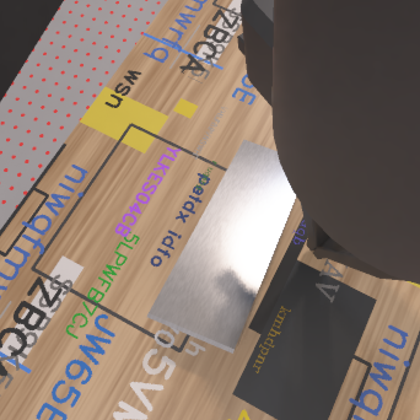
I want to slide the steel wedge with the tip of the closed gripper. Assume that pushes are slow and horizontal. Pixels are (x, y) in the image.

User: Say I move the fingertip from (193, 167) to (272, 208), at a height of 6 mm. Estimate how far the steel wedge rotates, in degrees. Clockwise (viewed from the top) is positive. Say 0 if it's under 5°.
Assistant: 33

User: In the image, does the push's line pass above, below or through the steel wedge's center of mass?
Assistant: Above it

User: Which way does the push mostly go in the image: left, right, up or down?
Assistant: right
